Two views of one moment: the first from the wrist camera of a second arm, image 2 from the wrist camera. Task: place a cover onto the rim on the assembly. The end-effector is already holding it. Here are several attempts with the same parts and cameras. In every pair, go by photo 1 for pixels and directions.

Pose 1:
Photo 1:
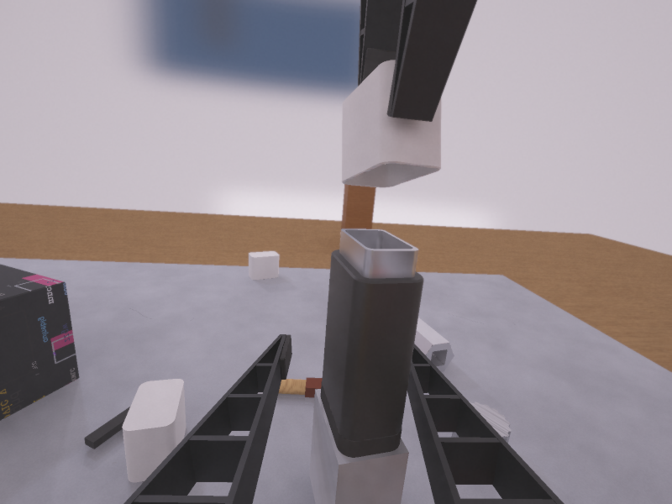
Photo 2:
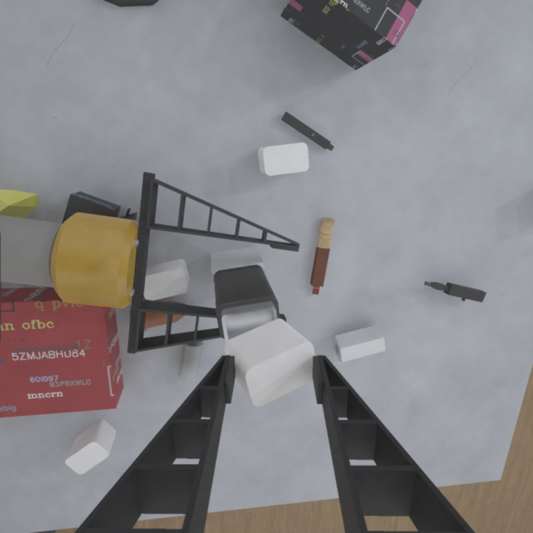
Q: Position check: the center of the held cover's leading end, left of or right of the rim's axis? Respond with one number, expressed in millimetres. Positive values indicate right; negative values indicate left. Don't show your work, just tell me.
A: 1
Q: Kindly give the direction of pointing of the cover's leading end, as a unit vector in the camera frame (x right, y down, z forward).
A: [-0.01, 1.00, 0.00]
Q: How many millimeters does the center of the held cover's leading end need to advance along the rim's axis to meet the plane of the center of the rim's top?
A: 21 mm

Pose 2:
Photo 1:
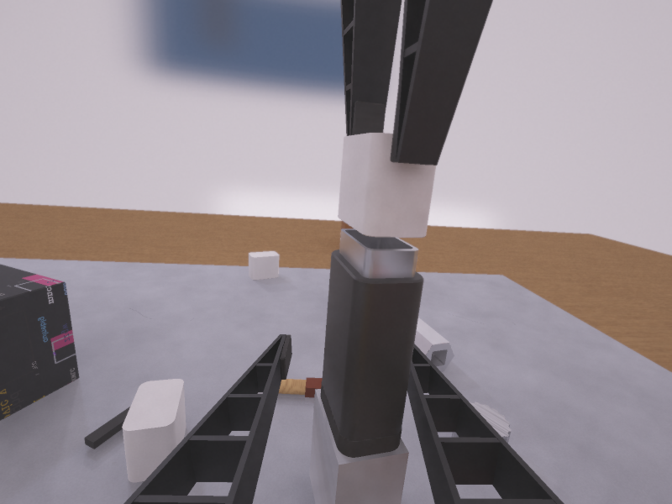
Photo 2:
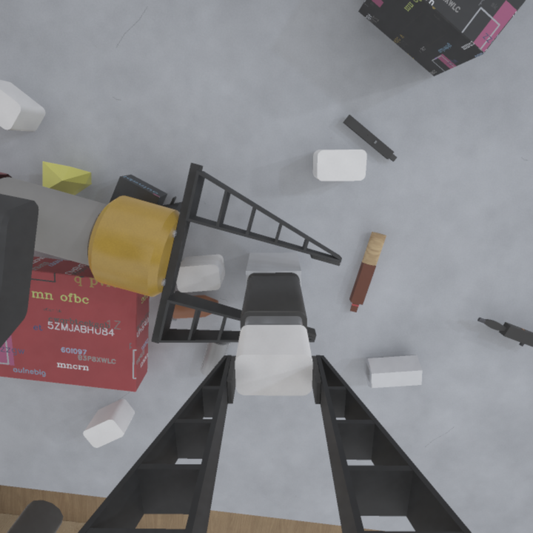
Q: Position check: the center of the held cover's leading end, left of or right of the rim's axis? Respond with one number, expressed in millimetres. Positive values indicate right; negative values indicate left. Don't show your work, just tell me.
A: 0
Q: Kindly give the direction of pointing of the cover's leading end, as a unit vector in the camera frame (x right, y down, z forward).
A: [-0.07, 0.96, 0.26]
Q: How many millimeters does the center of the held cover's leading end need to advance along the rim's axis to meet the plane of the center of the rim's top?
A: 4 mm

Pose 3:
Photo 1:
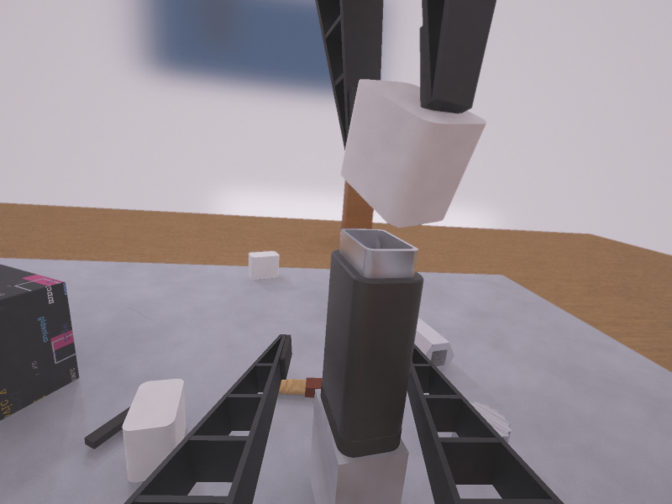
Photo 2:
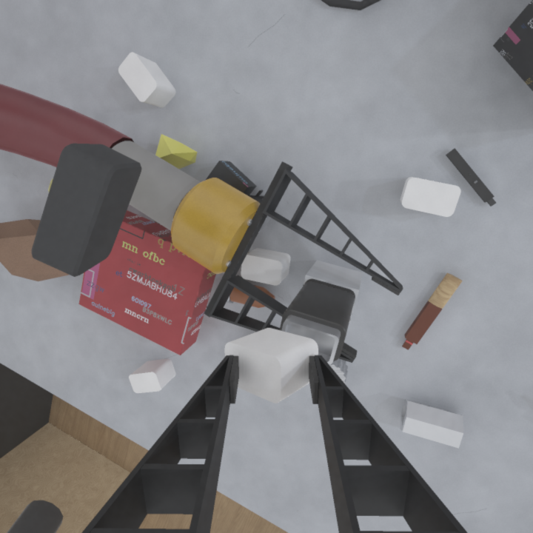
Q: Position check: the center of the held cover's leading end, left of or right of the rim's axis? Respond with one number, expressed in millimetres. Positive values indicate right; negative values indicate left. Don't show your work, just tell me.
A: 3
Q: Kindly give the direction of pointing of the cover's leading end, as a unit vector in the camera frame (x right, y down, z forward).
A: [-0.17, 0.77, 0.62]
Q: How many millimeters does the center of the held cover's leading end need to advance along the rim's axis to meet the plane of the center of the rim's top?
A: 16 mm

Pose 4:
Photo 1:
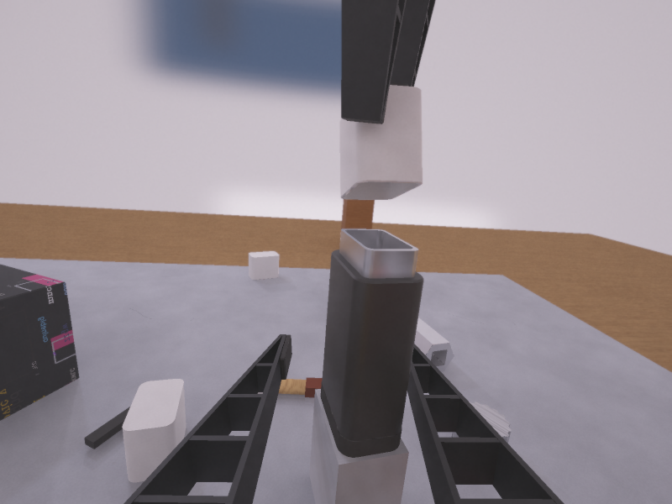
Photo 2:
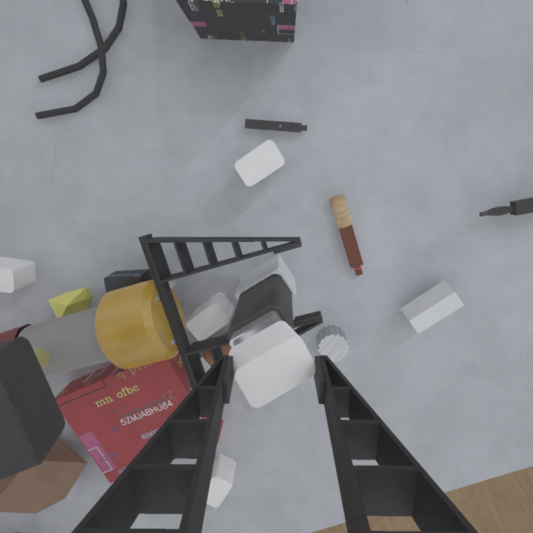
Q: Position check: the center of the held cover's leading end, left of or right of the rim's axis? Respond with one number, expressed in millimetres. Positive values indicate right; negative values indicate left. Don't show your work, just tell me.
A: -1
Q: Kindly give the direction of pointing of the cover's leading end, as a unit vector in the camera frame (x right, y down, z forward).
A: [0.01, 1.00, -0.01]
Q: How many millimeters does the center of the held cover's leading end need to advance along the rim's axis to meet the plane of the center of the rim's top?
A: 15 mm

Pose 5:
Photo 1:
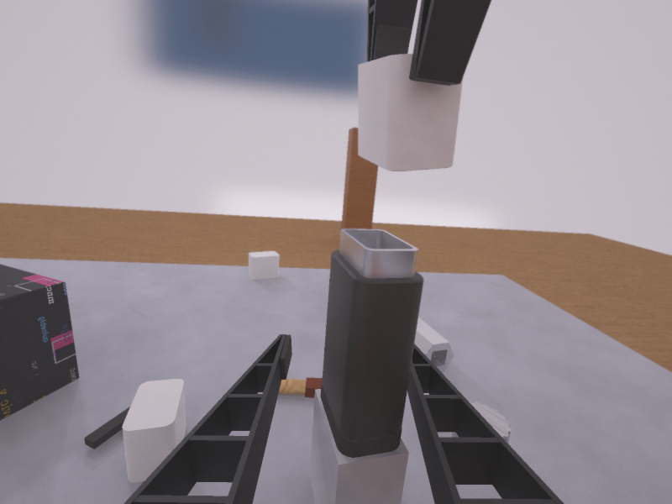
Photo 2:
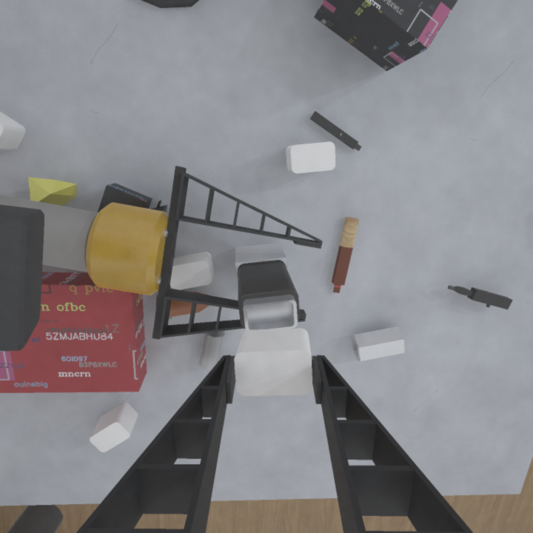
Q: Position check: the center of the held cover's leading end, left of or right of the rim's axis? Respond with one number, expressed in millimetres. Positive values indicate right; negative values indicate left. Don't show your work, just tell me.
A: 5
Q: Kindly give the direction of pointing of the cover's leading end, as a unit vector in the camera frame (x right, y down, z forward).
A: [0.02, 0.91, 0.42]
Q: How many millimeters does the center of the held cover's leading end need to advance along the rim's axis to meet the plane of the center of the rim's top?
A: 26 mm

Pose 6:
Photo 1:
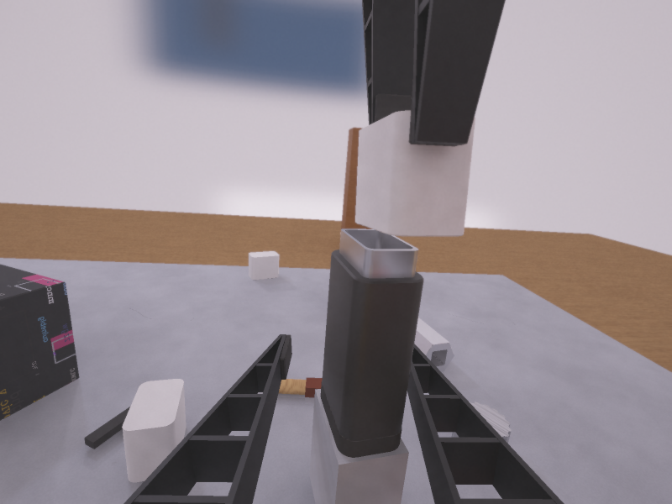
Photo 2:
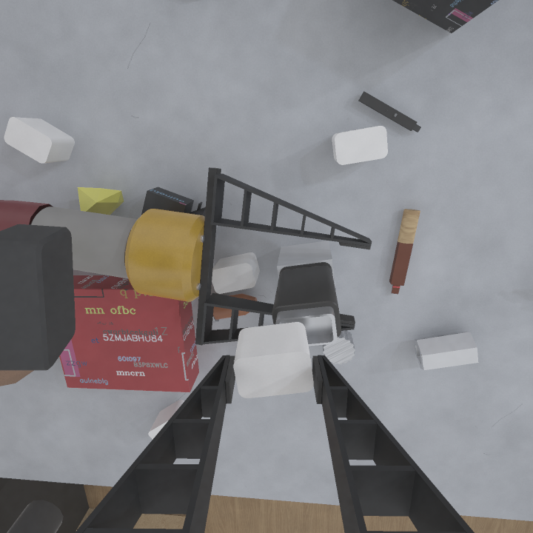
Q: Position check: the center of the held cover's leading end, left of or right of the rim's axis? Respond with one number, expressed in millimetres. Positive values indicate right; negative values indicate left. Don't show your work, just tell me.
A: 8
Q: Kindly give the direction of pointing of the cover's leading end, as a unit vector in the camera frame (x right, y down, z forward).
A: [-0.03, 0.98, 0.18]
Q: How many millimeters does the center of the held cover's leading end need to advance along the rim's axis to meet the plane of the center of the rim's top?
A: 7 mm
